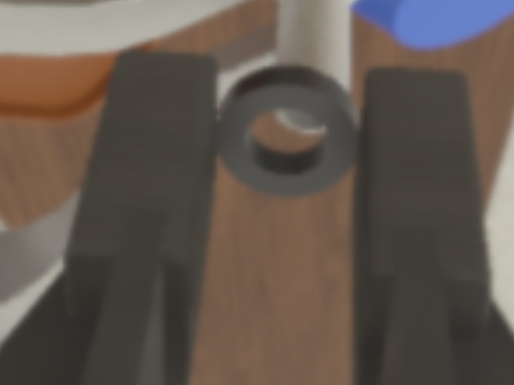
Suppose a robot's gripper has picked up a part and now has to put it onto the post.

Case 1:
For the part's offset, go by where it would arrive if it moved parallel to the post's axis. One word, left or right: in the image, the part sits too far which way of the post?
left
